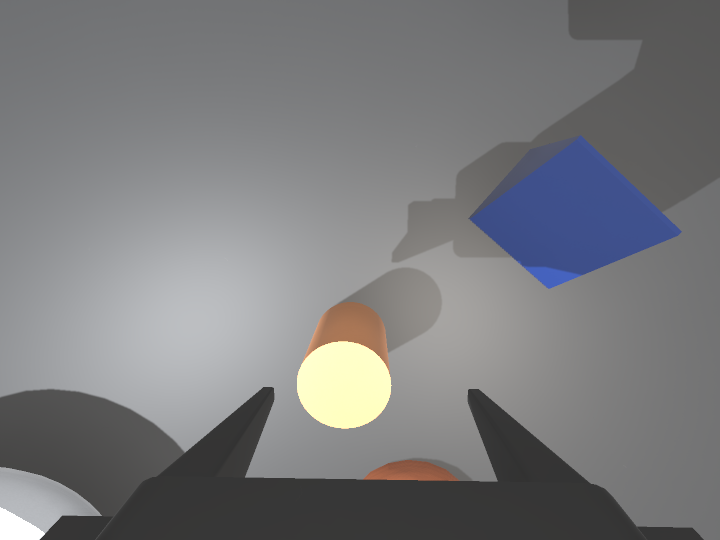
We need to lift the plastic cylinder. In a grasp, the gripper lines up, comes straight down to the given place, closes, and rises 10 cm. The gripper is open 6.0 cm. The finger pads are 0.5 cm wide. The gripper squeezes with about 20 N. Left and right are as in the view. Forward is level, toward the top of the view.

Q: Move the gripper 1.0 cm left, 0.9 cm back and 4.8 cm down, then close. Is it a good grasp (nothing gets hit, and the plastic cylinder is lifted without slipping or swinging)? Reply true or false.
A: true
